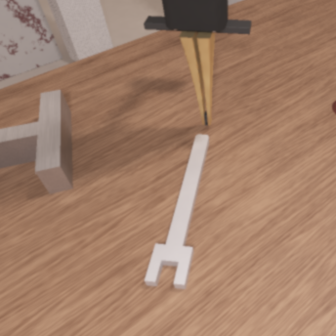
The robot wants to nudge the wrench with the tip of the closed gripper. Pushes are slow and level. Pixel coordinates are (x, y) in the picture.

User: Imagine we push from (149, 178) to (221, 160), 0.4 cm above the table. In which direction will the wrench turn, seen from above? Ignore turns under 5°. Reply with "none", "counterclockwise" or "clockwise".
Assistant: clockwise
